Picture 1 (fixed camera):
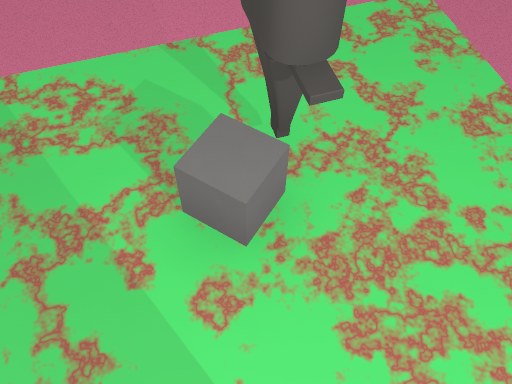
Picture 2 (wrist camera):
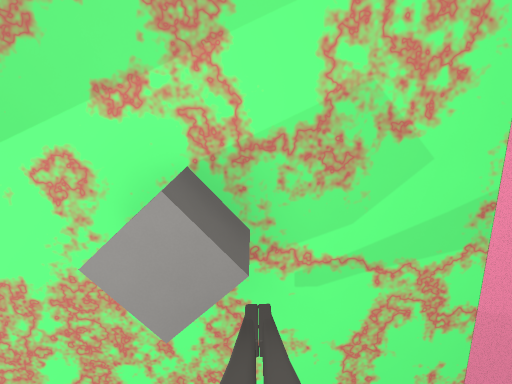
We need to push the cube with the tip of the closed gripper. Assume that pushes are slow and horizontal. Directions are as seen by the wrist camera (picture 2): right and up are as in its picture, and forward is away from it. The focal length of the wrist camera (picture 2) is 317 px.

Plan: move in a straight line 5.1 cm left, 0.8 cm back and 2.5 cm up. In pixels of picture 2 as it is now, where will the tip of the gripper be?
[152, 264]

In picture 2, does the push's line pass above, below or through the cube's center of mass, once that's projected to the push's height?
Below it

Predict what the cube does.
It slides, and turns clockwise by about 50° (seen from above).

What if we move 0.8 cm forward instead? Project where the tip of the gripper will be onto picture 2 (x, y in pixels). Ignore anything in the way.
[258, 305]

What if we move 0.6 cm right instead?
[269, 311]
